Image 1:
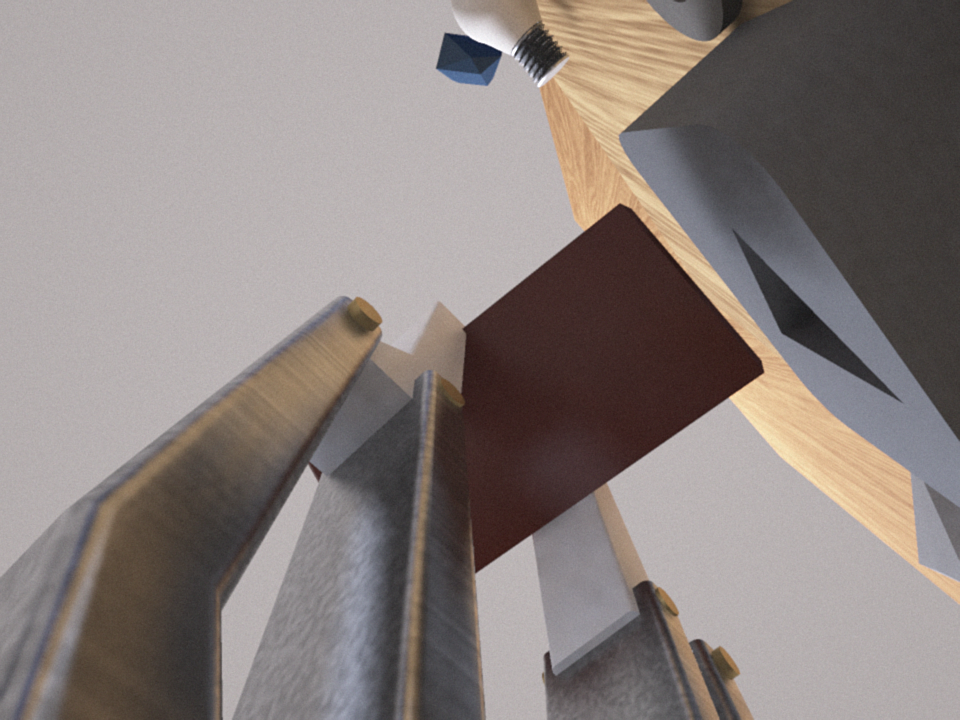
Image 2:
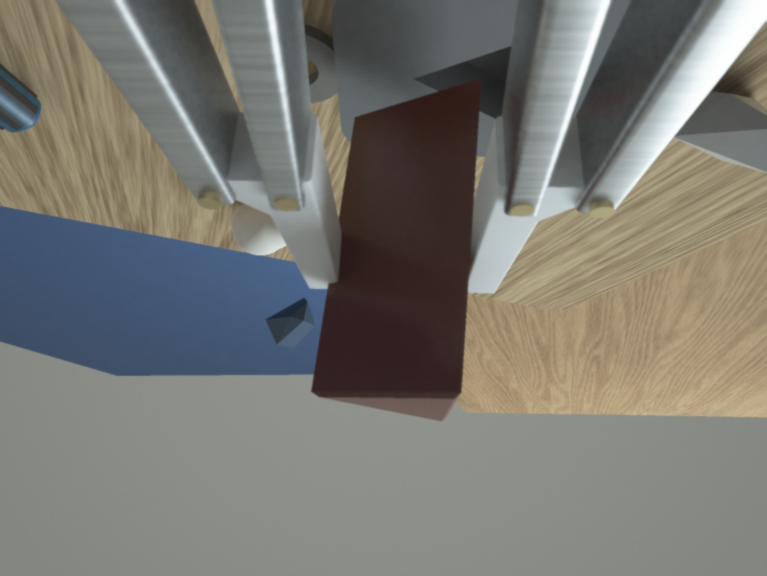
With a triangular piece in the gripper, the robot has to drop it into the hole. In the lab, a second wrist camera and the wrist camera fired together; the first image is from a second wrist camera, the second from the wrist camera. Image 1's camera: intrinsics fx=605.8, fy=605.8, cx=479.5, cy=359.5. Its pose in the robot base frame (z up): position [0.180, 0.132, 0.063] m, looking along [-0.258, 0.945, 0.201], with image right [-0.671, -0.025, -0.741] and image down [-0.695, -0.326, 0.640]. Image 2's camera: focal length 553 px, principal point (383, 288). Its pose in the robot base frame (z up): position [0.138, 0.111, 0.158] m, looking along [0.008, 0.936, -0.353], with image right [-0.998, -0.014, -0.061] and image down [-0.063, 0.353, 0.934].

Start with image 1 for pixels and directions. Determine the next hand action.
Tilt the triangular piece's rear end 3 degrees toward the bottom of the picture, pivoting on its tip. Roll it 2 degrees clockwise, as seen from its rear end. Move the triangular piece 18 mm toward the bottom of the picture and 6 mm further from the camera. Then slide it straight in.
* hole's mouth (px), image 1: (800, 320)
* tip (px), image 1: (692, 293)
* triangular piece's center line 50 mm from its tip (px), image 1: (505, 432)
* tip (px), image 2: (432, 120)
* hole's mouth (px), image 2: (493, 83)
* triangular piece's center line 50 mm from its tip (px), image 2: (418, 265)
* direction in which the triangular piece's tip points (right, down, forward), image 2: [0.11, -0.93, 0.35]
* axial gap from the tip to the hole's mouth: 13 mm
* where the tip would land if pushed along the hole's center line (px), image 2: (433, 86)
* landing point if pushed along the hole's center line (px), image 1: (744, 251)
